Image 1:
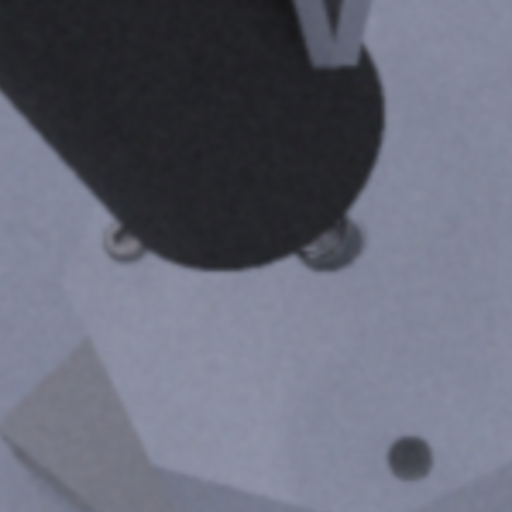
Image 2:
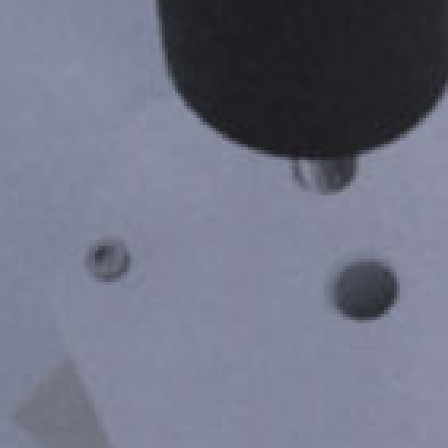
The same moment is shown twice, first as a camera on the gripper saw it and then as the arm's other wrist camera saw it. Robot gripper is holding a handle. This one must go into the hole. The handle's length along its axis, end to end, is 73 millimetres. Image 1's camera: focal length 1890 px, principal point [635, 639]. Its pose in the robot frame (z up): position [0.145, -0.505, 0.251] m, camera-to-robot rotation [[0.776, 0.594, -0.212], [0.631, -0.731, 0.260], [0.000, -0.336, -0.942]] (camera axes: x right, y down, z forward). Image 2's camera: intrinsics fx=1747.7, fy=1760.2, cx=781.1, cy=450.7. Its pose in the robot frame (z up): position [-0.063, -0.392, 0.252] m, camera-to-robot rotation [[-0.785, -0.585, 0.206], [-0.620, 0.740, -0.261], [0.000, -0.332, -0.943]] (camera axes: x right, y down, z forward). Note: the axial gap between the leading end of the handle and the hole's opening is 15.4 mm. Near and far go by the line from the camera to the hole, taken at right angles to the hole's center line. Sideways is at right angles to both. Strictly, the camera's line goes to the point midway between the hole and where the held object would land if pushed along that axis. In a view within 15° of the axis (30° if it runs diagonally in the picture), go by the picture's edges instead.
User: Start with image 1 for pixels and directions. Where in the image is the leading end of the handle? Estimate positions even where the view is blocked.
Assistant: [319, 232]
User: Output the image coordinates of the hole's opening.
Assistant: [327, 238]
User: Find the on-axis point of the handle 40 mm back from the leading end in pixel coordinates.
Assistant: [175, 49]
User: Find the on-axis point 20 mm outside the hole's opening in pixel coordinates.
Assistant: [300, 144]
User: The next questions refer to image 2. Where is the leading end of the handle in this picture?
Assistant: [324, 168]
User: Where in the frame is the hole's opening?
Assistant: [364, 287]
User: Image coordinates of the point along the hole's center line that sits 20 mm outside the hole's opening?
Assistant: [325, 215]
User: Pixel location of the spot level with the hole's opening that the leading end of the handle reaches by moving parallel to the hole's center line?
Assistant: [353, 226]
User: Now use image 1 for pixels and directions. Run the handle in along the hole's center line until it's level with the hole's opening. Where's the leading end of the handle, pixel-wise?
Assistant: [339, 300]
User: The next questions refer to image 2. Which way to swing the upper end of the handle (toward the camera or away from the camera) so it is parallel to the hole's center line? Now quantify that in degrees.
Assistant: toward, 1°
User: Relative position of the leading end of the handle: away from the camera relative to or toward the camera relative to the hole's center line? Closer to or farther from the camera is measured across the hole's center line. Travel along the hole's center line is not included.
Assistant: away
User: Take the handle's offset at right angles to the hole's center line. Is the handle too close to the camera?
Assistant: No.
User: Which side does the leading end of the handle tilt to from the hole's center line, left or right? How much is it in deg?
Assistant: left, 12°
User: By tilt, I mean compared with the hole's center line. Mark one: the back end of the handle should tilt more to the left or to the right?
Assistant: left
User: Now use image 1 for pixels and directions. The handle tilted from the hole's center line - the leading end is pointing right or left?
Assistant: right
